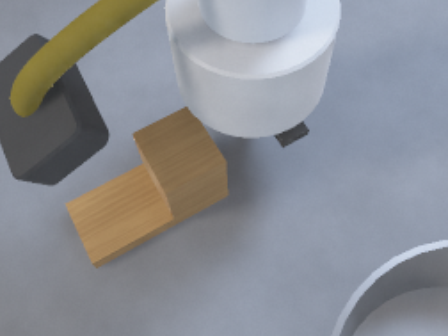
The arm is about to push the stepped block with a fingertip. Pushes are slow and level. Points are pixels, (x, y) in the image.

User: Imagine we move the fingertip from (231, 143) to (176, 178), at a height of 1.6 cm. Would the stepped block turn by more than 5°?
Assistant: No
